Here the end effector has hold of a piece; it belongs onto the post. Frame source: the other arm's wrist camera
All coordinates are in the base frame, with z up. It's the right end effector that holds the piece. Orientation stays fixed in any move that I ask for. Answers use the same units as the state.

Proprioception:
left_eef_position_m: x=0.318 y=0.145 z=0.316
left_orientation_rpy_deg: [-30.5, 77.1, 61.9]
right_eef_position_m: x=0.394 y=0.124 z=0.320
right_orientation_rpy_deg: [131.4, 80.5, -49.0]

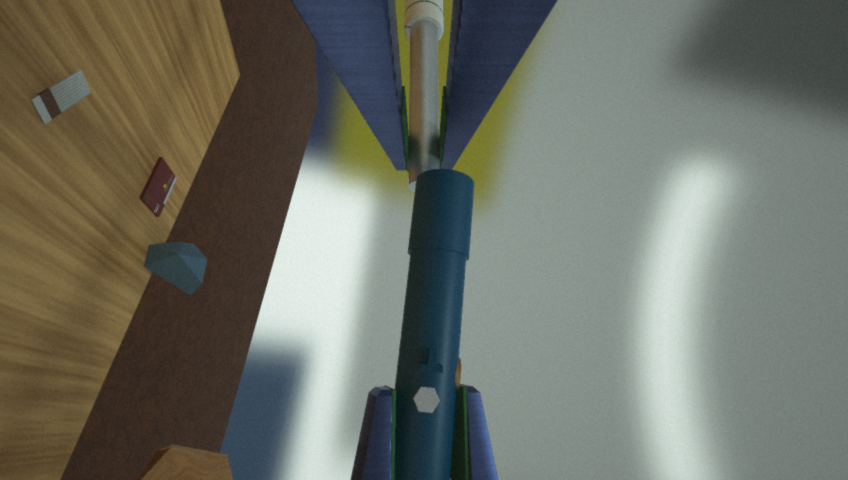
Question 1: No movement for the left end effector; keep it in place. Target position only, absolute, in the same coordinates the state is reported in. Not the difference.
x=0.318 y=0.145 z=0.316
